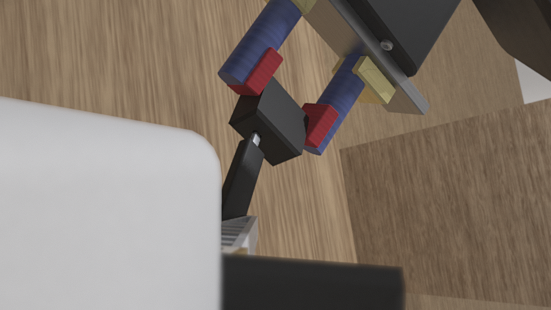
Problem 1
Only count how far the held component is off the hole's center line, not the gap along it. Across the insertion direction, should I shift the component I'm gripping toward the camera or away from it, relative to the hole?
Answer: I should shift it away from the camera.

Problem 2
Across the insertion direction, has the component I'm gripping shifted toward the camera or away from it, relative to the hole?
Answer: It has shifted toward the camera.

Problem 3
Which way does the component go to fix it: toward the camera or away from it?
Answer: Away from the camera, 1.1 mm.
